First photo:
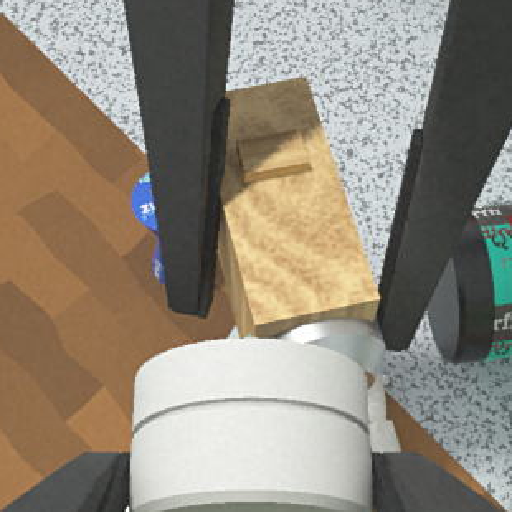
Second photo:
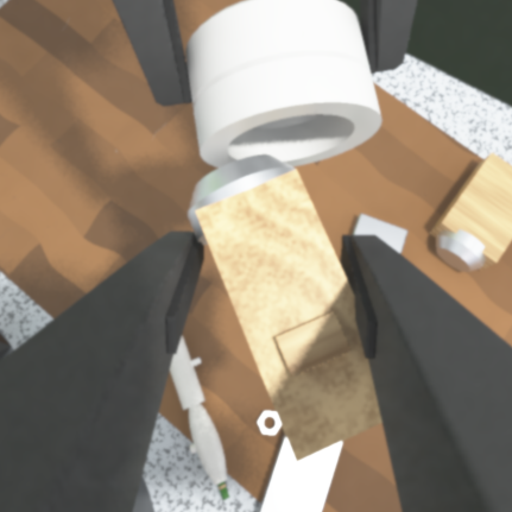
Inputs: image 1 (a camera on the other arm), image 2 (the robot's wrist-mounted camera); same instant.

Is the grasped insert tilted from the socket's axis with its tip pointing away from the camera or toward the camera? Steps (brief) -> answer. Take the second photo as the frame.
If it were straight, the grasped insert would be seen about 73° from end-on
It's seen about 75° from end-on
Its rear end leans 75 - 73 = 2° away from the camera, so its tip points toward the camera
Answer: toward
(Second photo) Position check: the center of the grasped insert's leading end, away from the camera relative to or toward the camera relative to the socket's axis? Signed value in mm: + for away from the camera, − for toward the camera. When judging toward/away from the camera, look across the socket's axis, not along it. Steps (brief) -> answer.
The second photo: tip at [234, 174], socket at [291, 140]
The first photo: tip at [323, 393], socket at [251, 385]
Let g be the gap along the axis, d the offset away from the second photo's camera, and s the offset to the right in the second photo
s ≈ -13.3 mm
In the second photo it looks 4.9 mm out along the axis: 0.95 g + 0.32 d + 0.02 s = 4.9
In the first photo it looks -1.3 mm out along the axis: 0.93 g - 0.36 d + 0.02 s = -1.3
Solving: g = 2.4 mm, d = 9.0 mm
Answer: 9.0
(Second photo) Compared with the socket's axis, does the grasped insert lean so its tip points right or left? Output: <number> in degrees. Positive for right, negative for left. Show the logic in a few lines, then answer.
Tip at [234, 174]
50 mm back along its center line: [328, 393]
If it were straight, that would be at [273, 411]
The difference has a component of 57.0 px right
At about 4.98 px/mm, that's 57.0 / 4.98 = 11.4 mm
Its rear end leans asin(11.4 / 50) = 13° that way, so its tip points left
Answer: -13
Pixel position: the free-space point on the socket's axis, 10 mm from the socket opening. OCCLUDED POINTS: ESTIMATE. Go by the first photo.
[251, 331]
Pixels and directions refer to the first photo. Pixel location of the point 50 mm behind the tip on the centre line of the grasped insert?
[258, 167]
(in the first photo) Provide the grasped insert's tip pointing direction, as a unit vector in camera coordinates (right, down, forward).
[0.23, 0.90, -0.38]
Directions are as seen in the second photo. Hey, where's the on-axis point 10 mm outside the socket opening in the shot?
[299, 186]
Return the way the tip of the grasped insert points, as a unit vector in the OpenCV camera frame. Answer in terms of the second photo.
[-0.39, -0.89, 0.25]
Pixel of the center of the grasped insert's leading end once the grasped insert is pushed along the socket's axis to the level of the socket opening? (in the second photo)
[232, 164]
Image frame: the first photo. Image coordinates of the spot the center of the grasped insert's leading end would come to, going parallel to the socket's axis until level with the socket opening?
[324, 405]
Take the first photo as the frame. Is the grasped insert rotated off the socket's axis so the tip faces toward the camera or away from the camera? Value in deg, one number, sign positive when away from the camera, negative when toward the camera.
0
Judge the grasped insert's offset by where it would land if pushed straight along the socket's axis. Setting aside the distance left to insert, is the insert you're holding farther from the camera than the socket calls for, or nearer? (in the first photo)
Farther
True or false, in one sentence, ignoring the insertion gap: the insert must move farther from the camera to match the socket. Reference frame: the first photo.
False, it must not move farther from the camera.
